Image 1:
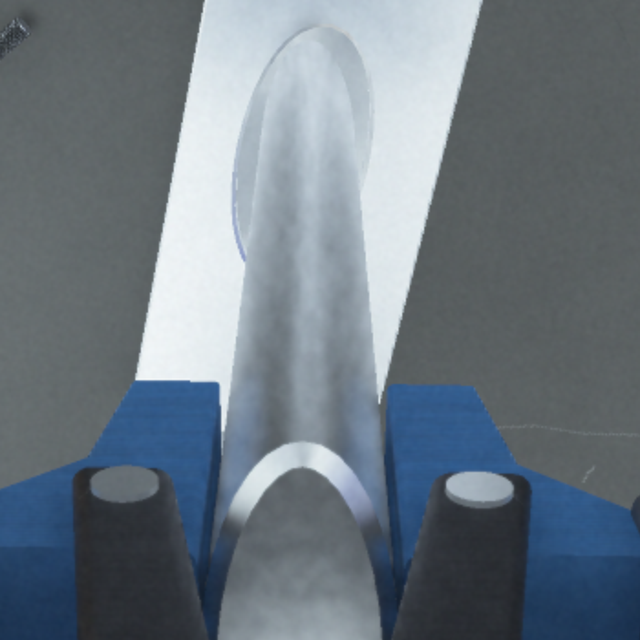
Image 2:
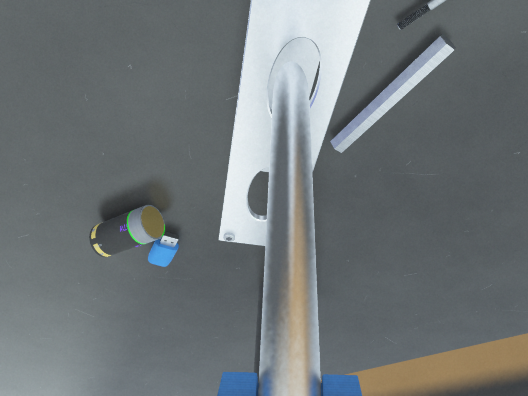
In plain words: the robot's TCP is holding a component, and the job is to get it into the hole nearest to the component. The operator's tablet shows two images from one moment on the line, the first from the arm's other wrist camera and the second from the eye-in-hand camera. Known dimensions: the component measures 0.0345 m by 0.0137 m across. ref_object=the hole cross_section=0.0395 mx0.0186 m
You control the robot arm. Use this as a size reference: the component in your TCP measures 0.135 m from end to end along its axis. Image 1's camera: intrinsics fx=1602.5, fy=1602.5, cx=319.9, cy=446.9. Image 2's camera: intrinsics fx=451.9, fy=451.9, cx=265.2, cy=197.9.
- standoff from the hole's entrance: 6.7 mm
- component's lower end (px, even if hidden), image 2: (290, 100)
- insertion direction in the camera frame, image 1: [0.00, -0.43, 0.90]
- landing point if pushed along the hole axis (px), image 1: (307, 147)

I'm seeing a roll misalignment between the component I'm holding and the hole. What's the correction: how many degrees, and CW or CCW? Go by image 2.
11° CW

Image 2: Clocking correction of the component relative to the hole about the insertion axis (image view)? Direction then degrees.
CW 11 deg
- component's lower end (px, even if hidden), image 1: (307, 159)
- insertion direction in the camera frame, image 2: [0.04, -0.75, 0.66]
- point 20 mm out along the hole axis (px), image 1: (300, 198)
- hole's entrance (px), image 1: (301, 160)
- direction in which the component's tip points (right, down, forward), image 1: [0.00, -0.43, 0.90]

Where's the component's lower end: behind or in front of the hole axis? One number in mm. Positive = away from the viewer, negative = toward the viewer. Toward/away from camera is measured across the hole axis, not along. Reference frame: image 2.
+1.9
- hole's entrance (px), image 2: (293, 85)
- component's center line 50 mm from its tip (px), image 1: (305, 273)
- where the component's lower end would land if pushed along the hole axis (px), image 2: (291, 89)
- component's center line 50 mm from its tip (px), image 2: (290, 199)

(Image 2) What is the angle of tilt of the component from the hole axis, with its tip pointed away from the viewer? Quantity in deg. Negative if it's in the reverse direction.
0

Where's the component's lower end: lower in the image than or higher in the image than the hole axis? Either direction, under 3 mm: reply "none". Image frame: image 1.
none
